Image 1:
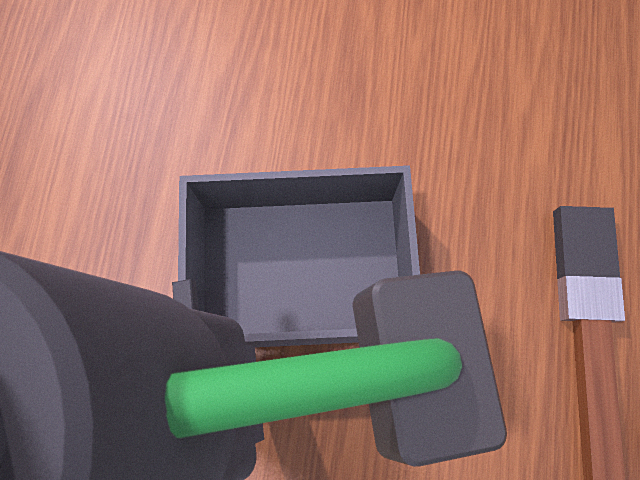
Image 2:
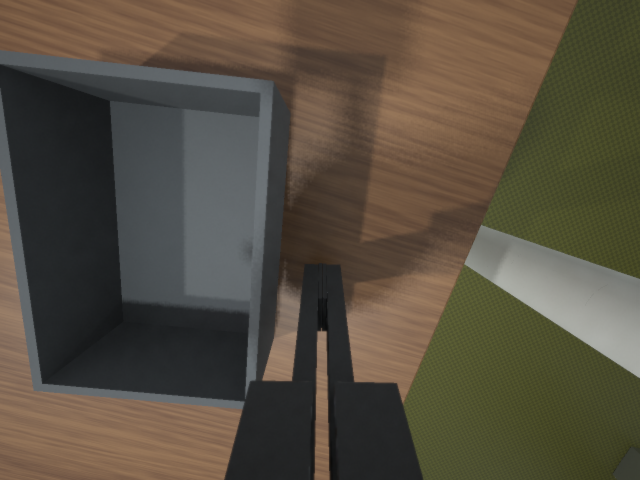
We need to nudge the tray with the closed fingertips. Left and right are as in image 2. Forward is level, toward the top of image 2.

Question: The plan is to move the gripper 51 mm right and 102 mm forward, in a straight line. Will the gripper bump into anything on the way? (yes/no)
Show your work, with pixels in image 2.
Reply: Path of the gripper's tip: (322, 278) to (431, 72)
Height above the table: 9 mm to 9 mm
Nothing is in the way.
Answer: no

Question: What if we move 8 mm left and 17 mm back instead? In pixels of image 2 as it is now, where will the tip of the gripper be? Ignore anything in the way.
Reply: (307, 306)

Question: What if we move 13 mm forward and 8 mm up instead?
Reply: (322, 260)

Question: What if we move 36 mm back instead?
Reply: (322, 337)
